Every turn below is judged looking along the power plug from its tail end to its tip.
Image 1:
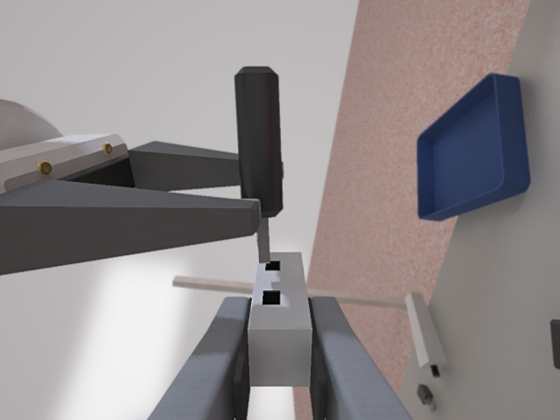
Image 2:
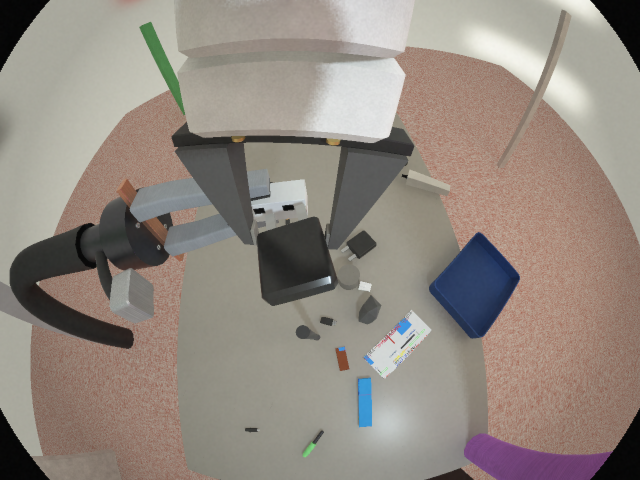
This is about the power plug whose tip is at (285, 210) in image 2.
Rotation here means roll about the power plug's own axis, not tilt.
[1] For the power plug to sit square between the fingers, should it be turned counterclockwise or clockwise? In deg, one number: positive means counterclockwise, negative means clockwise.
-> -15.4
